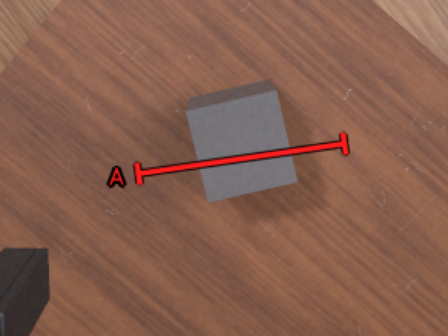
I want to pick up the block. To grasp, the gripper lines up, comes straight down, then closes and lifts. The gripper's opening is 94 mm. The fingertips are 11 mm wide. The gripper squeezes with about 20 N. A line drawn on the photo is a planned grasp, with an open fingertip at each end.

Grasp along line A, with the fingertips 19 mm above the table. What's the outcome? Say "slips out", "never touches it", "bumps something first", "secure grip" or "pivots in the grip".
secure grip
